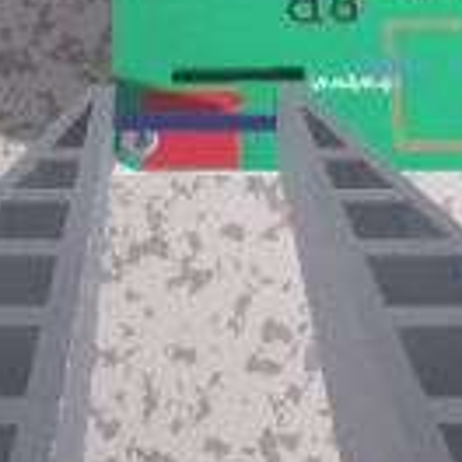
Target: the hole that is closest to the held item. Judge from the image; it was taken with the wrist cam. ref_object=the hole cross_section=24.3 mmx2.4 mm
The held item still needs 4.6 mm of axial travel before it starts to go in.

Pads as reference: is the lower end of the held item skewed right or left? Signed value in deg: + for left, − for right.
1
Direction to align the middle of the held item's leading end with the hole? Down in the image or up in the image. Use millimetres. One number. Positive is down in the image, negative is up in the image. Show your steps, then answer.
Lower end at (186, 119), hole at (237, 74)
Gap along the axis ≈ 4.6 mm
Pushed straight in, it lands at (186, 120)
Its miss has a component of 46.2 px down in the image
Scale that way ≈ 5.88 px/mm
Offset = 46.2 / 5.88 = 7.9 mm
Answer: -7.9
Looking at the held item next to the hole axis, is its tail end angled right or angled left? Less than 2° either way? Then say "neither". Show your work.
Lower end at (186, 119)
30 mm back along its center line: (194, 122)
If it were straight, that would be at (190, 109)
The difference has a component of 4.0 px right
At about 6.71 px/mm, that's 4.0 / 6.71 = 0.6 mm
Its tail end leans asin(0.6 / 30) = 1° that way, so its lower end points left
Answer: neither
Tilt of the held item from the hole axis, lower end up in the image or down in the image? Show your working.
Lower end at (186, 119)
30 mm back along its center line: (194, 122)
If it were straight, that would be at (190, 109)
The difference has a component of 13.1 px down in the image
At about 7.27 px/mm, that's 13.1 / 7.27 = 1.8 mm
Its tail end leans asin(1.8 / 30) = 3° that way, so its lower end points up in the image
Answer: up
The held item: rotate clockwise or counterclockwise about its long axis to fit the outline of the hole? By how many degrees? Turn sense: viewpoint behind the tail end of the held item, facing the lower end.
0°
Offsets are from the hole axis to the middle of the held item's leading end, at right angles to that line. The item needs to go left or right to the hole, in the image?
Right
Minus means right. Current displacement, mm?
9.7 mm
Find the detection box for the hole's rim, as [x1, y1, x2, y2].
[172, 67, 304, 81]
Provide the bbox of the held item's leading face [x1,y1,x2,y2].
[118, 112, 254, 125]
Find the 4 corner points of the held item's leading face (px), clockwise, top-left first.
(118, 112), (254, 112), (254, 125), (118, 125)
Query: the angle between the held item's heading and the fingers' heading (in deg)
22
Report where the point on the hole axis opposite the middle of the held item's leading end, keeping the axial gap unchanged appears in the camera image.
(239, 71)
